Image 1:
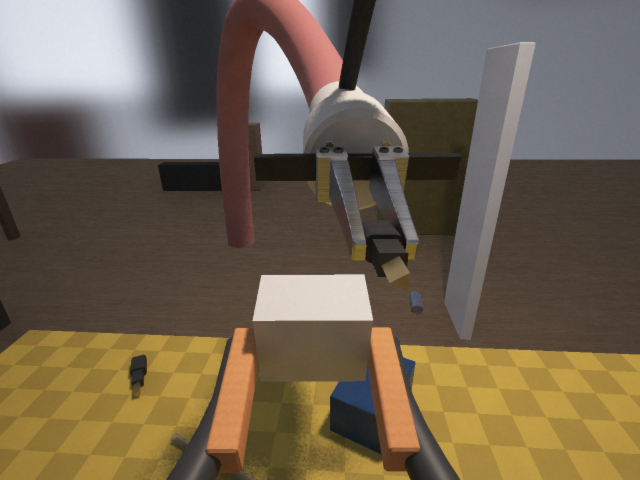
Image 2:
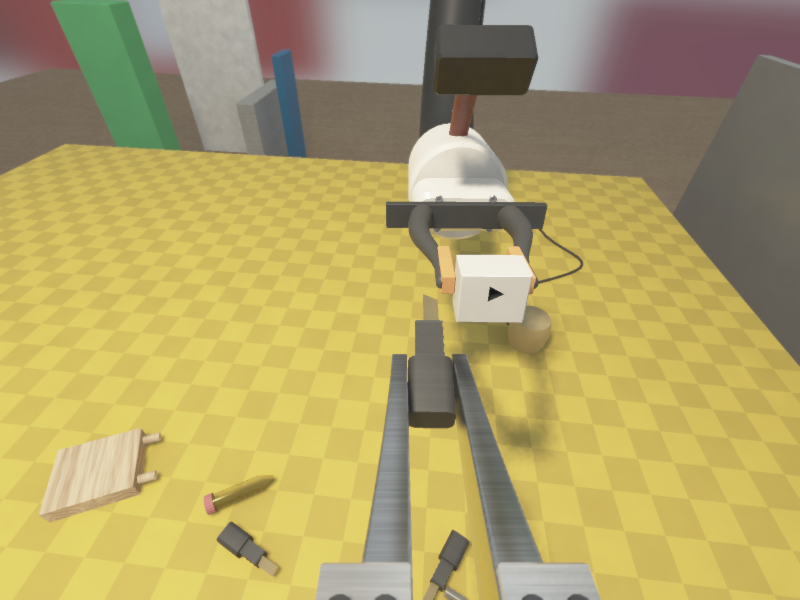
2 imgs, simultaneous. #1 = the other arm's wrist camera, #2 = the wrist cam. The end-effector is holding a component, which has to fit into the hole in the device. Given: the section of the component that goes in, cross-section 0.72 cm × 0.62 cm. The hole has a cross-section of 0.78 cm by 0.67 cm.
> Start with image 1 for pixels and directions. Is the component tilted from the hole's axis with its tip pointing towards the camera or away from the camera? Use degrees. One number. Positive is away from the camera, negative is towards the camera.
-15
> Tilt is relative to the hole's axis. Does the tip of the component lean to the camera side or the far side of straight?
It leans to the camera side, by 15°.
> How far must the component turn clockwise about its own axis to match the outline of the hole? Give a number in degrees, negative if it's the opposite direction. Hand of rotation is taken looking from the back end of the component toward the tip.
0
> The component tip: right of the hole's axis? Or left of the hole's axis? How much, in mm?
right, 27.8 mm
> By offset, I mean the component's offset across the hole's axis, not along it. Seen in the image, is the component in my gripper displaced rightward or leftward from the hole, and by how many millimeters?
Rightward, 27.8 mm
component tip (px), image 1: [402, 282]
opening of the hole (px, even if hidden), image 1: [313, 296]
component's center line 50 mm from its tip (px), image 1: [376, 234]
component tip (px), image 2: [427, 299]
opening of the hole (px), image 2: [493, 294]
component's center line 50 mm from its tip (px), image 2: [431, 414]
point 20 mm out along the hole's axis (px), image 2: [503, 322]
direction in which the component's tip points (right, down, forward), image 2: [0.03, -0.75, 0.66]
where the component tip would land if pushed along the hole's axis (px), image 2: [427, 292]
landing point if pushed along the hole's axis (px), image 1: [406, 295]
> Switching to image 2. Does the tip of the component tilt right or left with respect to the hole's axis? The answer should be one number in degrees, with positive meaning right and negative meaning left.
4
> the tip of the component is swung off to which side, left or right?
right
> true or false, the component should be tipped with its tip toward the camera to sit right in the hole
false
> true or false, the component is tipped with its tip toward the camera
true
